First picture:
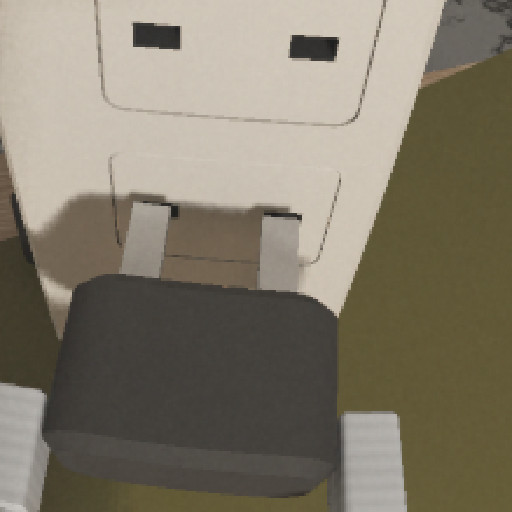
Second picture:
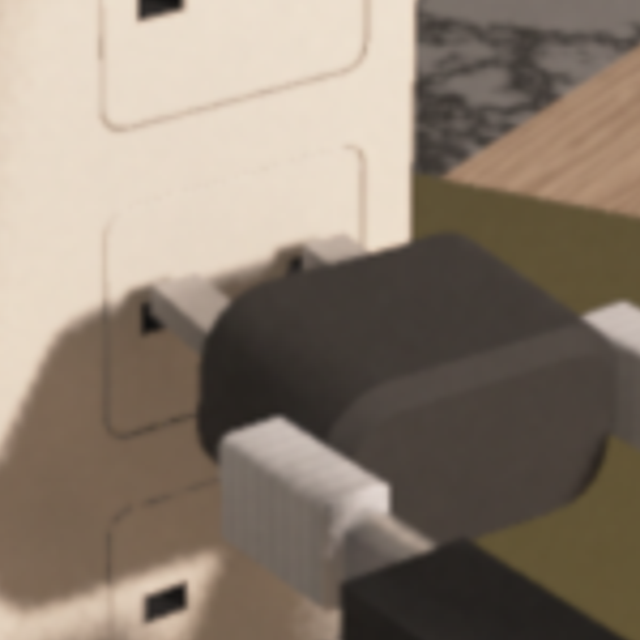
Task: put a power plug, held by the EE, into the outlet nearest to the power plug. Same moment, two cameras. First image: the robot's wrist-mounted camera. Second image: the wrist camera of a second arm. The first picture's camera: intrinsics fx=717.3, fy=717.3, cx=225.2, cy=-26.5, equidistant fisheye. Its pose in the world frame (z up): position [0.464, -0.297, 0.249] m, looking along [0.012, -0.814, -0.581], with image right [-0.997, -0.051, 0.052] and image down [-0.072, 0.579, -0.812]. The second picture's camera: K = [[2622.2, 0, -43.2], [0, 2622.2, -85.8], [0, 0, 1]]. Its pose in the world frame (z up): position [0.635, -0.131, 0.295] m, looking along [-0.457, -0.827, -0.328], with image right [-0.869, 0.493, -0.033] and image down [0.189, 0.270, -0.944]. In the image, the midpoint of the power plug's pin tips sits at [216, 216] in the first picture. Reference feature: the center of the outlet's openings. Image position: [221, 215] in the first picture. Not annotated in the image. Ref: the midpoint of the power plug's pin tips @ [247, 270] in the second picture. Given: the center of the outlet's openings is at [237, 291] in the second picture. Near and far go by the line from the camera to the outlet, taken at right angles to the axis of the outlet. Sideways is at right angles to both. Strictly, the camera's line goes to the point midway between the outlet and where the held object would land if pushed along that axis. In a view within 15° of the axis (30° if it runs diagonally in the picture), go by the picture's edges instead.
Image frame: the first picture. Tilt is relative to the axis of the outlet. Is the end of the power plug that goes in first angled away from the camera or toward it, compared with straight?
toward
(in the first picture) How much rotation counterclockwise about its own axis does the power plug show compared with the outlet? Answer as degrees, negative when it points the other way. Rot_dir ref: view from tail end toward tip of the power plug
-1
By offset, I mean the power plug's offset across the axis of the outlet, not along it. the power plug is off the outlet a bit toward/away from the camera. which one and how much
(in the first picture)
toward, 4.6 mm
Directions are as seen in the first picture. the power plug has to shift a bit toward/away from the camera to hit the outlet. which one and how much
away, 4.6 mm
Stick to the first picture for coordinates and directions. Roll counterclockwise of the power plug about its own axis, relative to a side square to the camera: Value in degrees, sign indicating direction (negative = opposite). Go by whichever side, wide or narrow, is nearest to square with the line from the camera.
1
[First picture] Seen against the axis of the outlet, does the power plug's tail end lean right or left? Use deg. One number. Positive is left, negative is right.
1
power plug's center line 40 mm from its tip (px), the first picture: [189, 441]
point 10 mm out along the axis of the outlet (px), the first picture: [217, 261]
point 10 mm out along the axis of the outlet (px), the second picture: [284, 323]
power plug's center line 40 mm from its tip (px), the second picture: [448, 433]
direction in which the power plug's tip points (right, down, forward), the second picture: [-0.47, -0.34, 0.82]
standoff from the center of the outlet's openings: 3.4 mm
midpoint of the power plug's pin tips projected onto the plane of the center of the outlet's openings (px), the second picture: [231, 259]
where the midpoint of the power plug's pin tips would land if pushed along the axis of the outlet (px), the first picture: [217, 200]
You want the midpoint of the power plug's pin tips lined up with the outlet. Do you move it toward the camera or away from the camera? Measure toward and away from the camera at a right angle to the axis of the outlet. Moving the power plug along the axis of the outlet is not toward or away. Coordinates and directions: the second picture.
away
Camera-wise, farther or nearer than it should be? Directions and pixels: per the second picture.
Nearer
